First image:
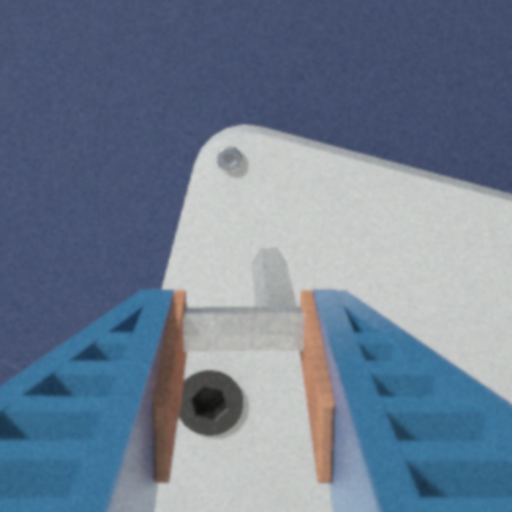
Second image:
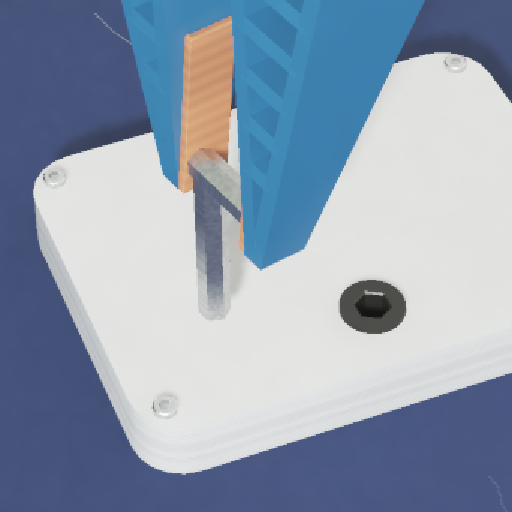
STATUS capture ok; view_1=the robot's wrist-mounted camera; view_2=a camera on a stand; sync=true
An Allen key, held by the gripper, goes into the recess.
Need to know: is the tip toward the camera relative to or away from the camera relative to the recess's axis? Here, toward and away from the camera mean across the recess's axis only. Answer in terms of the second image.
toward
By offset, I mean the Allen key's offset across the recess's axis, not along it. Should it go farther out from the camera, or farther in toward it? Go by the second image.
Farther out from the camera, 9.6 mm.
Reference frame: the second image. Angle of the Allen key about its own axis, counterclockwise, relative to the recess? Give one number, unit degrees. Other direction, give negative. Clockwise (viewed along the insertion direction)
15
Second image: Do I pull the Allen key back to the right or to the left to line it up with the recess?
right
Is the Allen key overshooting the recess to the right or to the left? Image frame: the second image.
left
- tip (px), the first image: (268, 262)
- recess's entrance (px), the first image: (209, 404)
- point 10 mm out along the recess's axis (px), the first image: (208, 426)
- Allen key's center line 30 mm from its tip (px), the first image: (277, 314)
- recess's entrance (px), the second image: (372, 304)
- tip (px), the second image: (214, 311)
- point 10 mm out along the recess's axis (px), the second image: (373, 268)
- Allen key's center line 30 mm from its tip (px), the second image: (210, 195)
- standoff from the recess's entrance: 8.4 mm
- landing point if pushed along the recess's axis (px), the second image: (215, 341)
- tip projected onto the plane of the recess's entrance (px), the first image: (267, 250)
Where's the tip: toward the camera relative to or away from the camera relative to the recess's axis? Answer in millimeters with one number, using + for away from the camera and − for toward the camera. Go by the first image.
-28.5
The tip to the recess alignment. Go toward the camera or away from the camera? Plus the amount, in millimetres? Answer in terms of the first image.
away, 28.5 mm
